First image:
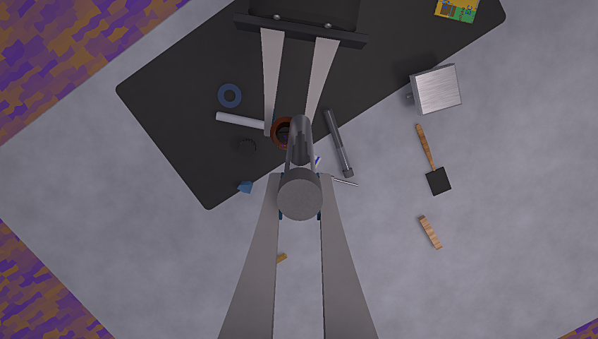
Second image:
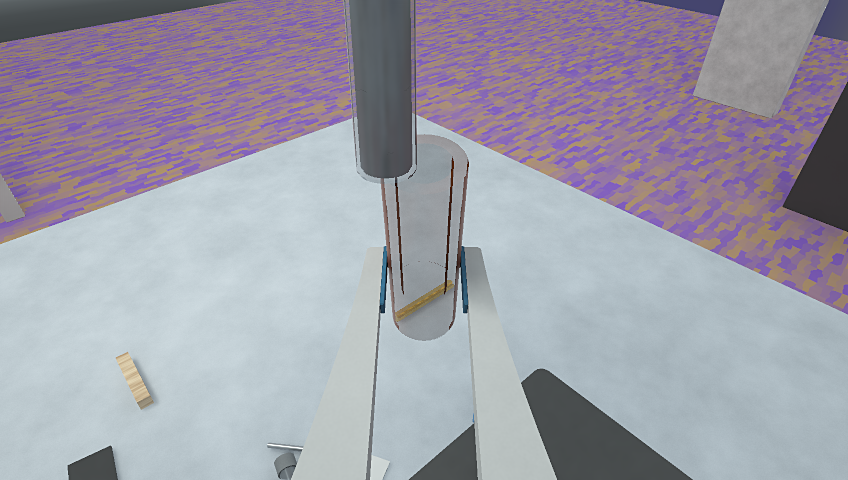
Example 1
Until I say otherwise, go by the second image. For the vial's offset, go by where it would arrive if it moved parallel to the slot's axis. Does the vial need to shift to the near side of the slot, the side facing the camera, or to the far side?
far
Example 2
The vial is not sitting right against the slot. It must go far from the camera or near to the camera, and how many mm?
Far from the camera, by 5.7 mm.
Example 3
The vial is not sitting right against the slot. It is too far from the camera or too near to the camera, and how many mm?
Too near to the camera, by 5.7 mm.
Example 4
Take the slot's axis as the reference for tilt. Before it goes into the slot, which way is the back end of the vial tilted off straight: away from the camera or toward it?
The back end is tilted 18° away from the camera.
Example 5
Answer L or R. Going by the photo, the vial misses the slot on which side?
L
